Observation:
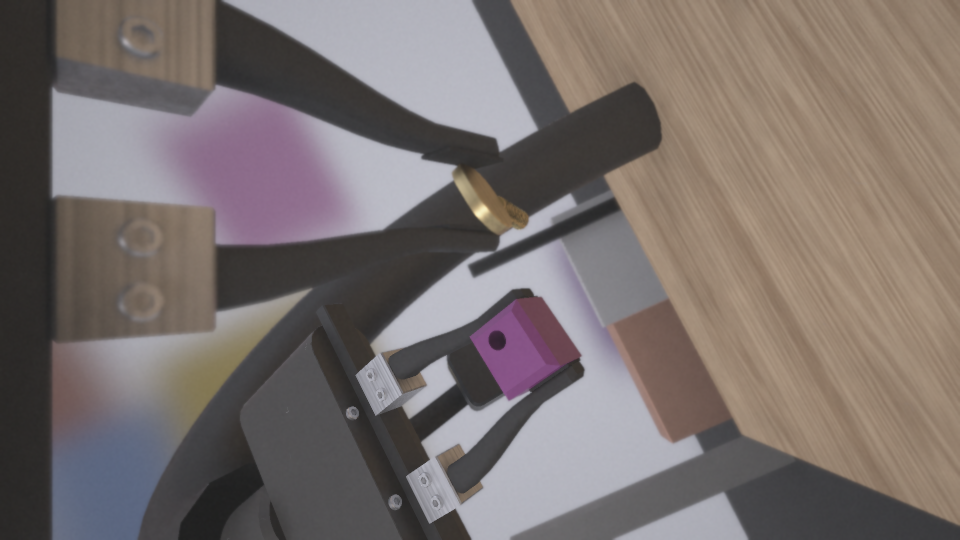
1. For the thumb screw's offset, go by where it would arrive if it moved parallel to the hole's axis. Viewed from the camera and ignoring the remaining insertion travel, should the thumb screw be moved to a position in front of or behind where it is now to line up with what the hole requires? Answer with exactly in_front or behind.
behind

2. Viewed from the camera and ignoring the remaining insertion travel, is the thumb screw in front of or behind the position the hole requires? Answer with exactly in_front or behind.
in_front

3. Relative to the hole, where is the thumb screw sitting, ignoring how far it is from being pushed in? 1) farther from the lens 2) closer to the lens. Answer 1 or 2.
2

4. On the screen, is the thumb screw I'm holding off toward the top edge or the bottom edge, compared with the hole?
top

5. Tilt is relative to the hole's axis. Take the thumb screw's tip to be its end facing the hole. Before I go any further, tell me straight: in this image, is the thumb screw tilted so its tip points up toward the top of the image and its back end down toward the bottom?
No

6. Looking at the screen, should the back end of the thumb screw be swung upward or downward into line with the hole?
downward

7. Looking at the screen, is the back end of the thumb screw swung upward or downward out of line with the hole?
upward
